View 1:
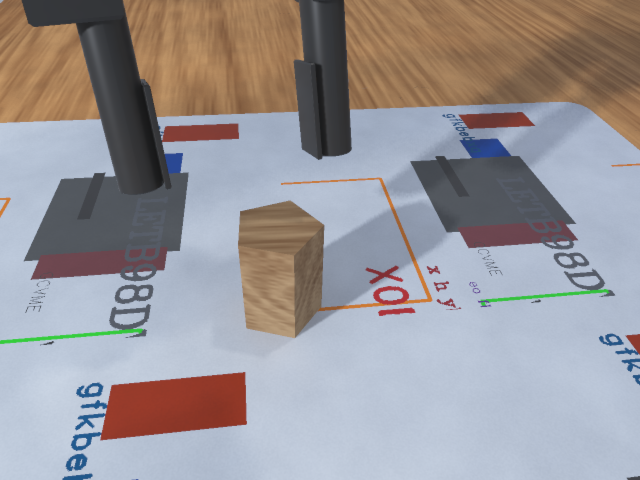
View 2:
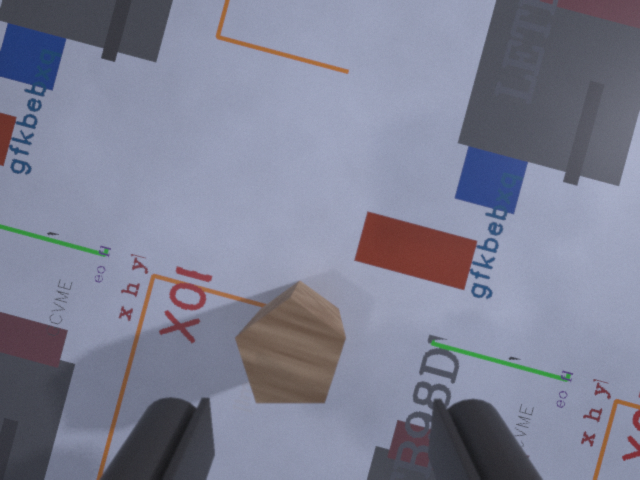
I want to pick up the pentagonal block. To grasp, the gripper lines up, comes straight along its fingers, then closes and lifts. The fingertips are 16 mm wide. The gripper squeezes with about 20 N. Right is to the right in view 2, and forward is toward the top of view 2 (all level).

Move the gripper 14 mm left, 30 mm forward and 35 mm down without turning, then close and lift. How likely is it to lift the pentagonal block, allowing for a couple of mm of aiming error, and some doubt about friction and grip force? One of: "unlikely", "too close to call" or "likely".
unlikely

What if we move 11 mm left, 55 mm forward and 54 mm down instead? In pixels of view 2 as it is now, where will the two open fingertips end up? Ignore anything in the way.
(229, 210) and (359, 210)

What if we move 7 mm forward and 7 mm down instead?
(222, 381) and (421, 382)

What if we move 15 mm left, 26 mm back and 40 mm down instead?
(205, 437) and (350, 438)
